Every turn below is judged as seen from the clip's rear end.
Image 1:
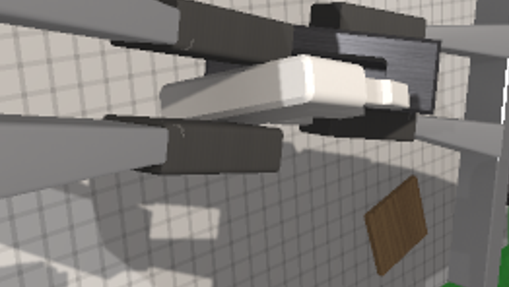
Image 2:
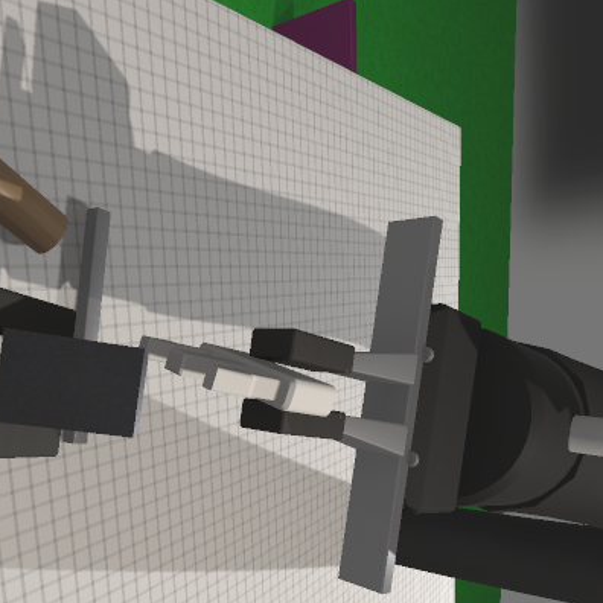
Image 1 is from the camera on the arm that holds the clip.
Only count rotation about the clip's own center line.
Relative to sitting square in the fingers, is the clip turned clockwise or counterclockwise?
counterclockwise
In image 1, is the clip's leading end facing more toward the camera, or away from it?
away
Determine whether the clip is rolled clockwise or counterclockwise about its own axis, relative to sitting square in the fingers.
counterclockwise
